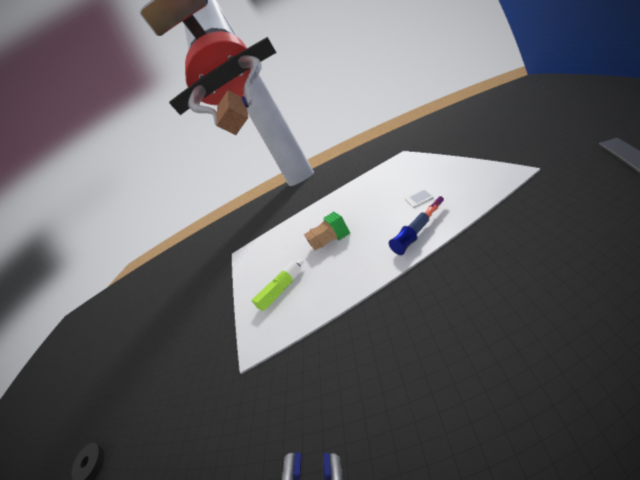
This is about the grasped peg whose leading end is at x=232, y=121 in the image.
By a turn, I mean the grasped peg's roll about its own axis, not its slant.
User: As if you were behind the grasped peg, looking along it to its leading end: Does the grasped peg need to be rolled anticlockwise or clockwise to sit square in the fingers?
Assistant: anticlockwise

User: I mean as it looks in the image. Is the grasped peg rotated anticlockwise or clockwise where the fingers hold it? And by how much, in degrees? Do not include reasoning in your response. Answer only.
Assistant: anticlockwise, 25.7°

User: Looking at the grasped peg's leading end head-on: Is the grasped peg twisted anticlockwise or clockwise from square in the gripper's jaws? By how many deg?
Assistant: anticlockwise, 25.7°
